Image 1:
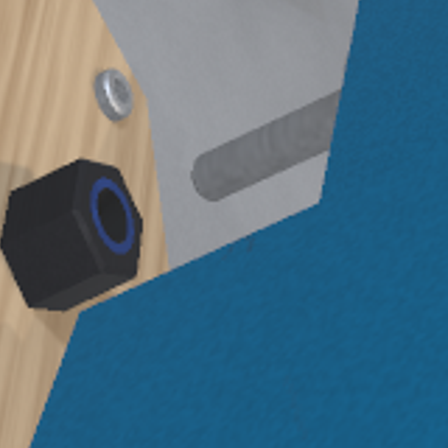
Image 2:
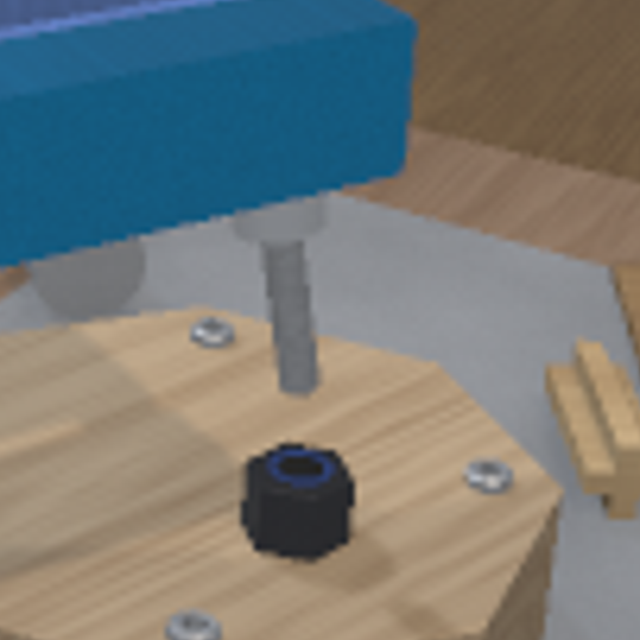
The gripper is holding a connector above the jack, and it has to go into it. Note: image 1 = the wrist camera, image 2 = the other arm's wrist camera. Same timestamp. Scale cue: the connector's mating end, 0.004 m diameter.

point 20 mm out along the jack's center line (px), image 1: [317, 117]
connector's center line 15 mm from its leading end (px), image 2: [283, 251]
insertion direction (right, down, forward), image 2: [-0.08, 0.92, 0.38]
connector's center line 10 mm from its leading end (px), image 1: [297, 136]
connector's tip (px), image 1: [203, 180]
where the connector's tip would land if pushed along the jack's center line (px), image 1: [110, 224]

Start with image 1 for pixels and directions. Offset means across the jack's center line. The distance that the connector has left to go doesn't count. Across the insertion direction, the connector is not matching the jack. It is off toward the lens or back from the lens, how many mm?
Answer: Toward the lens, 0.8 mm.

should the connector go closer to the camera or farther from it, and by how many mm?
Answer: farther from the camera, 0.8 mm
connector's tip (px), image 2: [300, 389]
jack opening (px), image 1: [112, 215]
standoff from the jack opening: 9.0 mm

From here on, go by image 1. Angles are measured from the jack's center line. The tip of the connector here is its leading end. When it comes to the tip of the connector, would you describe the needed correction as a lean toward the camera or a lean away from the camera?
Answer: Toward
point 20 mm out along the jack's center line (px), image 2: [317, 284]
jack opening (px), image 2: [300, 467]
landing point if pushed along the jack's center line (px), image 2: [293, 470]

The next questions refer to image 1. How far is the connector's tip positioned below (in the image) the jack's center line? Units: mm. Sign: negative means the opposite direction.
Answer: 0.6

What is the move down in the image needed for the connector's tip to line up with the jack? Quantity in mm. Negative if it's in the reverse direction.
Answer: -0.6

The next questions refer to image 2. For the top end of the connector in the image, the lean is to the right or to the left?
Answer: left

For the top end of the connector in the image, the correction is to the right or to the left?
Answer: right
